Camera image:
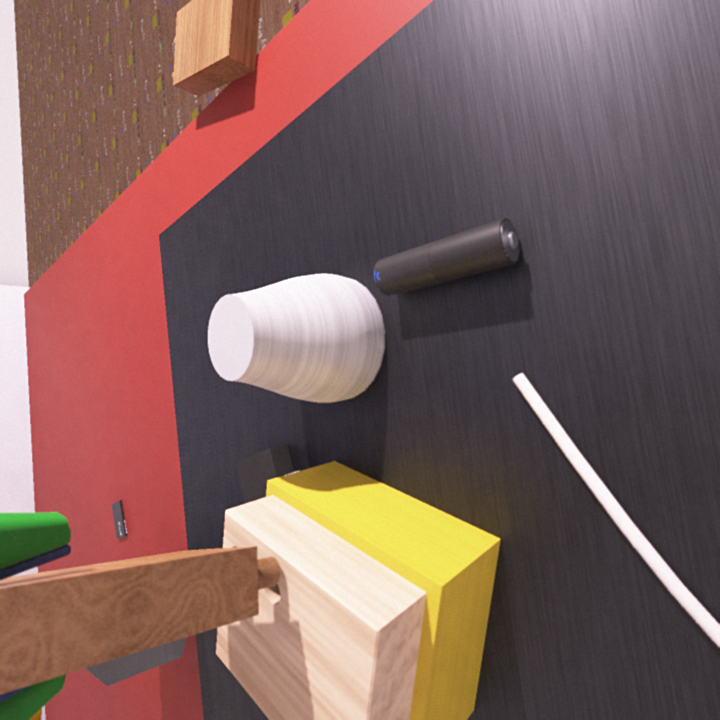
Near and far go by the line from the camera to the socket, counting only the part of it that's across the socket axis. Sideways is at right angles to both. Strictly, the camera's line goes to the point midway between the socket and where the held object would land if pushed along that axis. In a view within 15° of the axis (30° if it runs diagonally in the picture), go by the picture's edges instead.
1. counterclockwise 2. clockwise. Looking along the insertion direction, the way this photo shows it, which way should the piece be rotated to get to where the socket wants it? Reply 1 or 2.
2
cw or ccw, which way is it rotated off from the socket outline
ccw
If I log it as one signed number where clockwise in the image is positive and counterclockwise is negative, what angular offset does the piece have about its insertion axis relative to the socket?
-27°
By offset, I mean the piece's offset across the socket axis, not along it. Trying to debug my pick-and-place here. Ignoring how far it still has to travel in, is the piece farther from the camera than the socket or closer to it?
Closer
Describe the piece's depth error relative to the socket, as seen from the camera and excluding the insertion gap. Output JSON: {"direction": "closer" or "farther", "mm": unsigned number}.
{"direction": "closer", "mm": 5}
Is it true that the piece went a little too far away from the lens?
No
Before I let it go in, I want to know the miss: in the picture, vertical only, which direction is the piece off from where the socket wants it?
Up
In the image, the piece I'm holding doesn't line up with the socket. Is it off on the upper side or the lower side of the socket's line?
upper
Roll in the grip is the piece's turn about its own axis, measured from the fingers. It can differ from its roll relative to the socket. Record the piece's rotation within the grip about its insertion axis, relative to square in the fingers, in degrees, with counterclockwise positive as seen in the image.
+25°
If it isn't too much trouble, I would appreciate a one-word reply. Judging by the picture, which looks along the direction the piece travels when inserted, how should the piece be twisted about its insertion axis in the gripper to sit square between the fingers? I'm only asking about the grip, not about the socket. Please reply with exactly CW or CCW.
CW
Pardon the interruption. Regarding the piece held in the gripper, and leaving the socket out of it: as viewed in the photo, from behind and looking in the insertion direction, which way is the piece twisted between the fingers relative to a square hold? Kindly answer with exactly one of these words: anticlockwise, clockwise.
anticlockwise
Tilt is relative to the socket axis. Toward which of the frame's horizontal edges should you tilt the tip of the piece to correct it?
Toward the top edge
